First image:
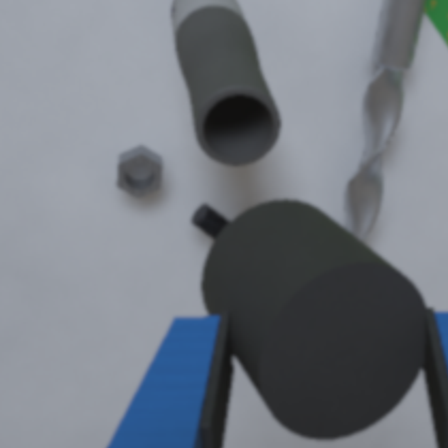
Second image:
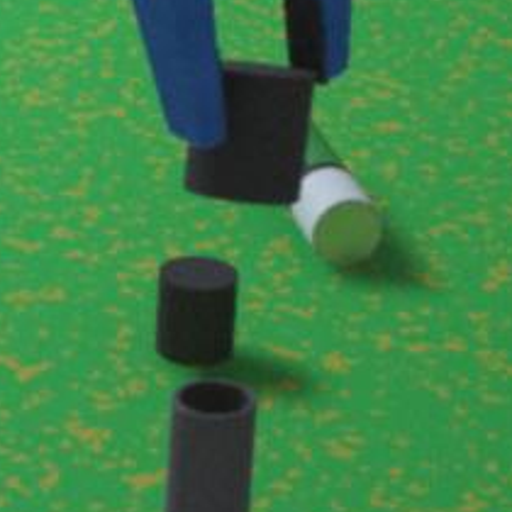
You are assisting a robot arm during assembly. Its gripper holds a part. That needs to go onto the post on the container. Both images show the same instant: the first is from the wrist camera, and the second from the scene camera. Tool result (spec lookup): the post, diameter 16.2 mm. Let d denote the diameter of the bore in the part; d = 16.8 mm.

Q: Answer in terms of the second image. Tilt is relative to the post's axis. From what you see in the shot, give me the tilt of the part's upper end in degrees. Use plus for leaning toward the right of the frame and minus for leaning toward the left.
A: 3°

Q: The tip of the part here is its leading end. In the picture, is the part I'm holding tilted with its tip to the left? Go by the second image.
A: Yes

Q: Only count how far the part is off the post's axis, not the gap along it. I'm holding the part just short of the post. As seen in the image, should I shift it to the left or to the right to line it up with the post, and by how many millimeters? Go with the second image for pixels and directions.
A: To the left, 2.5 mm

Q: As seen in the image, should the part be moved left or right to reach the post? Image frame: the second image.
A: Left

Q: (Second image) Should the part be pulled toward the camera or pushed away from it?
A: pushed

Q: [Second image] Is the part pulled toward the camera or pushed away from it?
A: pulled

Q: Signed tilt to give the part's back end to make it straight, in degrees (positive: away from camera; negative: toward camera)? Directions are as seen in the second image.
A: -15°

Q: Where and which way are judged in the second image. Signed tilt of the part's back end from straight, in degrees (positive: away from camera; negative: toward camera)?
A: +15°
